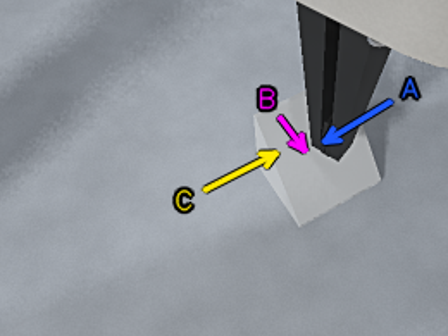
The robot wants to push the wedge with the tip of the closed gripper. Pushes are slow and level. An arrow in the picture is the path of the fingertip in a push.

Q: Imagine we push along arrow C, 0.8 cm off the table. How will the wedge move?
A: It slides, and turns clockwise by about 10° (seen from above).

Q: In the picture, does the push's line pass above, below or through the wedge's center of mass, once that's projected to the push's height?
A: Above it

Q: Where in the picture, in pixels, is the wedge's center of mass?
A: (313, 149)

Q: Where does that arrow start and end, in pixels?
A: From (205, 189) to (275, 153)
